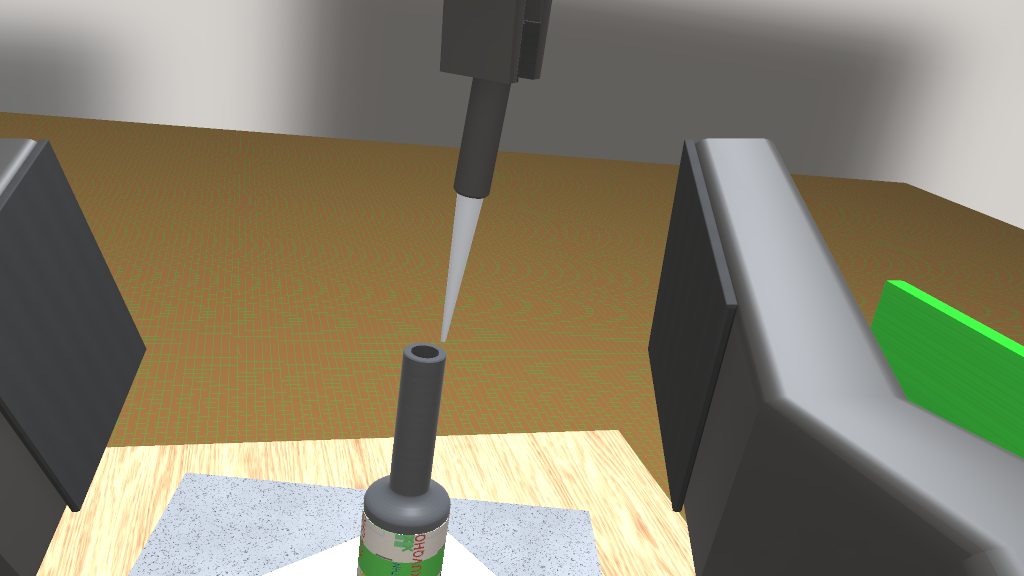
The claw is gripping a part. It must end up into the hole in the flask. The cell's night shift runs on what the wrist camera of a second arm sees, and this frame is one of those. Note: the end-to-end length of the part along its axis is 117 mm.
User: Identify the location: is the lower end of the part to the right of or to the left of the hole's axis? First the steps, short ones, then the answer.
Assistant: Leading end at (443, 340), hole at (425, 351)
Gap along the axis ≈ 4.3 mm
Pushed straight in, it lands at (441, 352)
Its miss has a component of 16.5 px right
Scale that way ≈ 2.96 px/mm
Offset = 16.5 / 2.96 = 5.6 mm
Answer: Right

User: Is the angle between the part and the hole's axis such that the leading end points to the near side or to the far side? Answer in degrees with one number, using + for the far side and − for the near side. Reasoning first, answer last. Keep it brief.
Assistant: Leading end at (443, 340)
50 mm back along its center line: (469, 201)
If it were straight, that would be at (460, 198)
The difference has a component of 1.0 px to the near side
At about 0.86 px/mm, that's 1.0 / 0.86 = 1.2 mm
Its rear end leans asin(1.2 / 50) = 1° that way, so its leading end points to the far side
Answer: 1

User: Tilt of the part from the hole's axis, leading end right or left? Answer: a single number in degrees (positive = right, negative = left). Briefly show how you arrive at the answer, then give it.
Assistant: Leading end at (443, 340)
50 mm back along its center line: (469, 201)
If it were straight, that would be at (460, 198)
The difference has a component of 8.7 px right
At about 3.17 px/mm, that's 8.7 / 3.17 = 2.7 mm
Its rear end leans asin(2.7 / 50) = 3° that way, so its leading end points left
Answer: -3

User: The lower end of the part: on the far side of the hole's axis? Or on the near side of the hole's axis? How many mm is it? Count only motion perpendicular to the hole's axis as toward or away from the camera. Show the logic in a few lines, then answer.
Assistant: Leading end at (443, 340), hole at (425, 351)
Gap along the axis ≈ 4.3 mm
Pushed straight in, it lands at (441, 352)
Its miss has a component of 1.5 px to the far side
Scale that way ≈ 1.3 px/mm
Offset = 1.5 / 1.3 = 1.2 mm
Answer: 1.2 mm to the far side
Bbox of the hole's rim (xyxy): [410, 345, 439, 358]
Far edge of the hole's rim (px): (425, 345)
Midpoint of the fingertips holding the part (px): (491, 74)
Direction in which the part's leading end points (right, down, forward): [-0.20, 0.90, 0.38]
